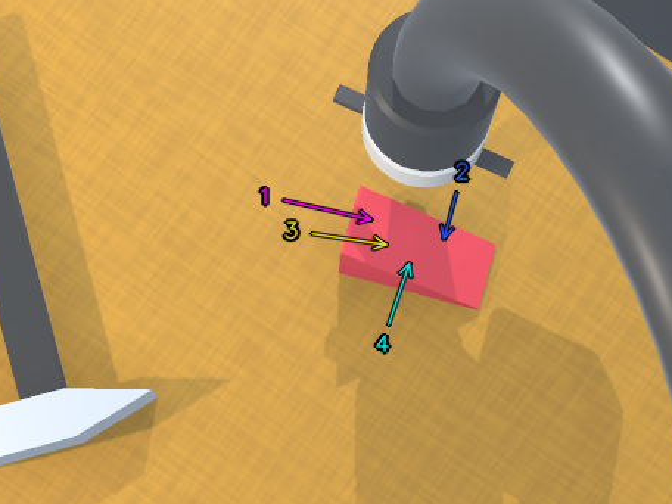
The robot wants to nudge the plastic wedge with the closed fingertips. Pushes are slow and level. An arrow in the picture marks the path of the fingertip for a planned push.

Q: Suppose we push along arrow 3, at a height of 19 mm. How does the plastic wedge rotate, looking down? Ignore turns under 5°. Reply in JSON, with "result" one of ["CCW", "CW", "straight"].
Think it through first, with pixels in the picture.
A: The push goes from [311, 233] to [386, 244].
In the picture, it goes mostly right.
The center of mass is at [398, 246].
The push's line passes through the center of mass.
Pushing right, through the center of mass, slides it with almost no turn.
Answer: {"result": "straight"}
